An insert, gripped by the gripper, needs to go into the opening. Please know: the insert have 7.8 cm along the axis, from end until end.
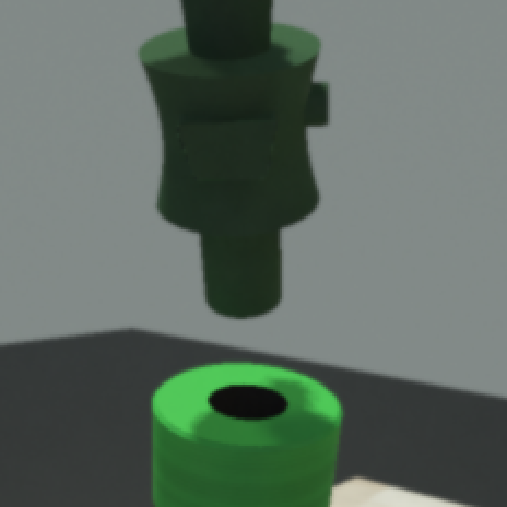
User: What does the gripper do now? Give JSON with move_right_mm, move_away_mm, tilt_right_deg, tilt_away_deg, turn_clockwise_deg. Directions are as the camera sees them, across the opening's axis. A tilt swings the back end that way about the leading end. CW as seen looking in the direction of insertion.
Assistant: {"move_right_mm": 1.0, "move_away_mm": -4.2, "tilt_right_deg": 6, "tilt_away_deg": 10, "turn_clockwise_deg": 0}

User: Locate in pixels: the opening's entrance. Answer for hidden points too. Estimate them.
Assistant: [248, 401]

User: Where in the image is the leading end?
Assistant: [243, 299]

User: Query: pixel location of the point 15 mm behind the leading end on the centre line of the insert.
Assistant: [235, 144]

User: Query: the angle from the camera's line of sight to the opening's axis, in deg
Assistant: 63.6

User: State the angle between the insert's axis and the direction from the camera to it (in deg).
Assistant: 60.3

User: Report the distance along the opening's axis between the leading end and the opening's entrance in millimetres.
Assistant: 9.0 mm

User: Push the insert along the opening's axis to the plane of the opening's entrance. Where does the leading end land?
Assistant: [239, 383]
